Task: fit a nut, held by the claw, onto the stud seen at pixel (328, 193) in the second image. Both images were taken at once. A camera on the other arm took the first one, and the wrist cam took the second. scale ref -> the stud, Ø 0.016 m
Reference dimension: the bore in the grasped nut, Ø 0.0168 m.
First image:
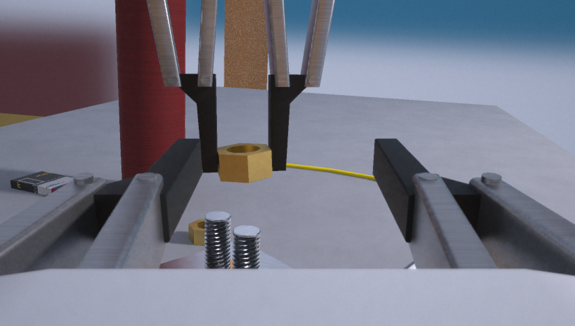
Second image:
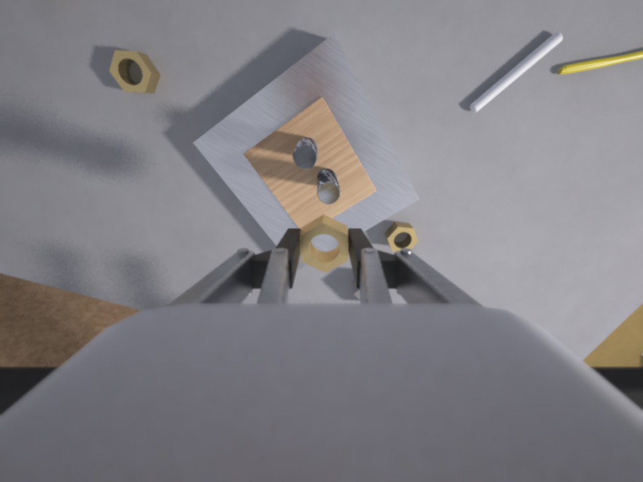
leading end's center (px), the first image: (244, 175)
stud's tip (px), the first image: (246, 230)
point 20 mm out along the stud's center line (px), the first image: (247, 196)
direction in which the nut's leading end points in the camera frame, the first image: [0.03, 0.97, 0.25]
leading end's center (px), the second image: (325, 238)
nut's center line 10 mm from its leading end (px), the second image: (324, 245)
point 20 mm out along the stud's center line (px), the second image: (330, 202)
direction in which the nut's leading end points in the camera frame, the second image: [0.05, -0.41, 0.91]
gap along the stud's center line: 37 mm
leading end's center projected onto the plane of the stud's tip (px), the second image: (323, 216)
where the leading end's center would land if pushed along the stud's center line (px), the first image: (243, 242)

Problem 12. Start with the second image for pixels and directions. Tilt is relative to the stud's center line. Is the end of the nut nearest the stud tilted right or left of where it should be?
right

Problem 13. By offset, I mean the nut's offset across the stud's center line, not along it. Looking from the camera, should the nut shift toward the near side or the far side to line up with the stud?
Near side

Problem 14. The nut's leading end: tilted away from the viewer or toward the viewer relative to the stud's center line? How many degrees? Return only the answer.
1° away

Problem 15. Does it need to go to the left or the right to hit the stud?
right

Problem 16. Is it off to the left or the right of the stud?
left

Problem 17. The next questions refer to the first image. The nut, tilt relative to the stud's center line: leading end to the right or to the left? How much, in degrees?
4° right

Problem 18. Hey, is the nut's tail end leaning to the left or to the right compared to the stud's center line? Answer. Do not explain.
left
